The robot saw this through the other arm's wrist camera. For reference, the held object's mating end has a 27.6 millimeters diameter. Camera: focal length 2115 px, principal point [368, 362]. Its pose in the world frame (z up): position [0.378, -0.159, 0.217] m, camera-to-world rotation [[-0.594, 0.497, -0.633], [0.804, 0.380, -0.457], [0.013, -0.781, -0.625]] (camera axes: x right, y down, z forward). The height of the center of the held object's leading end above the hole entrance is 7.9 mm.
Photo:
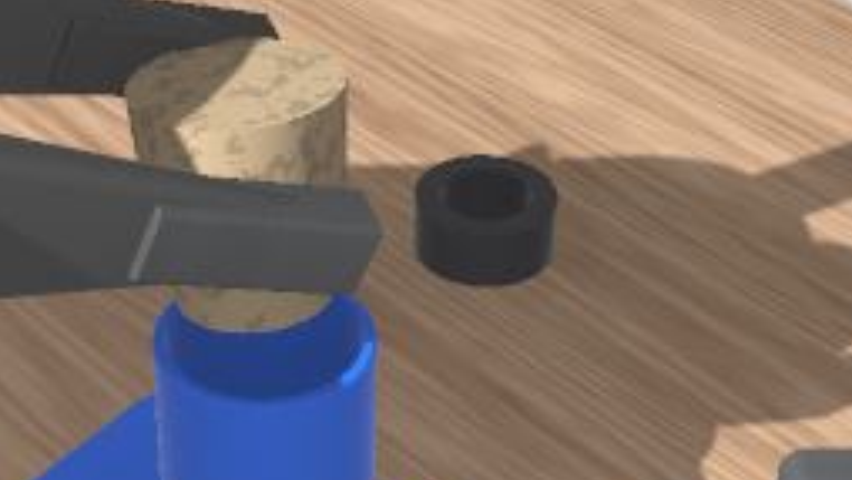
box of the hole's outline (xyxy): [164, 275, 365, 398]
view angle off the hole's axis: 52.1°
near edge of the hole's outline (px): [266, 398]
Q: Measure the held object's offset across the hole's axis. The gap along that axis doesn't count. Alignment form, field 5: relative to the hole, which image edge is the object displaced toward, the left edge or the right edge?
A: Left edge
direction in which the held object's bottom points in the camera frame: [0.05, 0.85, 0.52]
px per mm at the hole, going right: 7.1
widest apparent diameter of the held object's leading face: 158 px
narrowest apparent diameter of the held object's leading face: 77 px
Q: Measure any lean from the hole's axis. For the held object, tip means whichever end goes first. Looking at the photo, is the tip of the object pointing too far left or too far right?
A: It's pointing too far right.
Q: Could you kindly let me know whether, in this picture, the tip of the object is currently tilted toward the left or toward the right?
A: The tip is tilted toward the right.
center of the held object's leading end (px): [255, 292]
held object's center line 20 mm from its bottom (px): [243, 163]
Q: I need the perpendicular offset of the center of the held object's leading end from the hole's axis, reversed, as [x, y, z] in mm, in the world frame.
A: [-1.1, 0.7, 0.0]
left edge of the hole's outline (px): [164, 337]
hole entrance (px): [264, 334]
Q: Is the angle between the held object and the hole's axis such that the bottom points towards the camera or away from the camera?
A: towards
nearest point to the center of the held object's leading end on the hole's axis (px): [263, 290]
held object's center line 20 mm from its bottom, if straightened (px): [252, 172]
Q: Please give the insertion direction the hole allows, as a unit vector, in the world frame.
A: [0.00, 0.00, -1.00]
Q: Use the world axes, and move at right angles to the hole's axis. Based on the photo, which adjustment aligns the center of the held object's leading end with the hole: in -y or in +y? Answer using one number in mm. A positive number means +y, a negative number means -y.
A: 1
